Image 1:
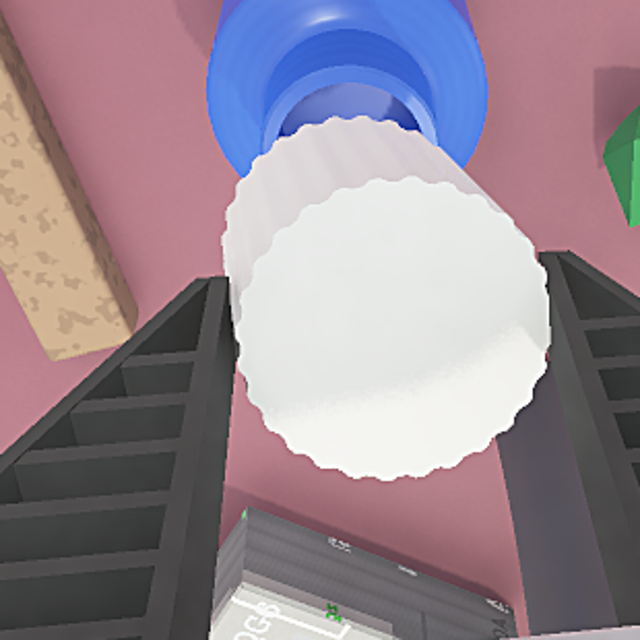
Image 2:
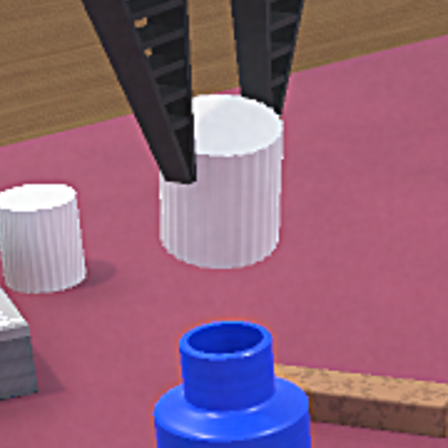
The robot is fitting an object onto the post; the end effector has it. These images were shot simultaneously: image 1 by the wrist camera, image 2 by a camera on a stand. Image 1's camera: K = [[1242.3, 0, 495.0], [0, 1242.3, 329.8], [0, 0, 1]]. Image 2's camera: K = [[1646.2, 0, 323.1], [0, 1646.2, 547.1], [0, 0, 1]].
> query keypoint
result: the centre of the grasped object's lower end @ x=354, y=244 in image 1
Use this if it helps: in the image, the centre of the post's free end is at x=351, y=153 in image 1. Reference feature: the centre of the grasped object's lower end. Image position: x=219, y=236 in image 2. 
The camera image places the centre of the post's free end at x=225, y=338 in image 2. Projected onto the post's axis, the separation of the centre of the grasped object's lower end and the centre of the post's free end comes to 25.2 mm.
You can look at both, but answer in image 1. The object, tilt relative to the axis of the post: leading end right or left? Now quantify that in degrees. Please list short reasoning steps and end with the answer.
Leading end at x=354, y=244
20 mm back along its center line: x=384, y=304
If it were straight, that would be at x=358, y=348
The difference has a component of 27.7 px right
At about 11.25 px/mm, that's 27.7 / 11.25 = 2.5 mm
Its rear end leans asin(2.5 / 20) = 7° that way, so its leading end points left
Answer: Left, 7°
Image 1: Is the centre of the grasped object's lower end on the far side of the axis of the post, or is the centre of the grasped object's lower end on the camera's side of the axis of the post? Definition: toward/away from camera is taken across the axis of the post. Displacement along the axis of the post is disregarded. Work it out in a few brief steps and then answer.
Image 1: leading end at x=354, y=244, post at x=351, y=153
Image 2: leading end at x=219, y=236, post at x=225, y=338
Let g be the gap along the axis, d the offset away from image 1's camera, and s the offset to the right in image 1
s ≈ -0.1 mm
In image 1 it looks 9.3 mm out along the axis: 0.4 g + 0.92 d = 9.3
In image 2 it looks 23.0 mm out along the axis: 0.92 g + 0.25 d - 0.3 s = 23.0
Solving: g = 25.2 mm, d = -0.8 mm
Answer: Camera's side
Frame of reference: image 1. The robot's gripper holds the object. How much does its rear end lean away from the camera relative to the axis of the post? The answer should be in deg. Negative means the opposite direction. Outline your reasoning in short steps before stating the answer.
If it were straight, the object would be seen about 28° from end-on
It's seen about 17° from end-on
Its rear end leans 28 - 17 = 11° towards the camera, so its leading end points away from the camera
Answer: -11
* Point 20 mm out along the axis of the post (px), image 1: x=354, y=229
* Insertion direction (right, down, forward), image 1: [-0.11, -0.53, 0.84]
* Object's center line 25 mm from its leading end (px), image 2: x=220, y=136
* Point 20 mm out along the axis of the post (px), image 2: x=218, y=257
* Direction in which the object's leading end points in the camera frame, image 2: [-0.05, 0.73, 0.68]
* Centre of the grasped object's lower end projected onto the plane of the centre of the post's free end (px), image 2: x=228, y=339
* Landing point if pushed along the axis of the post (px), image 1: x=350, y=146
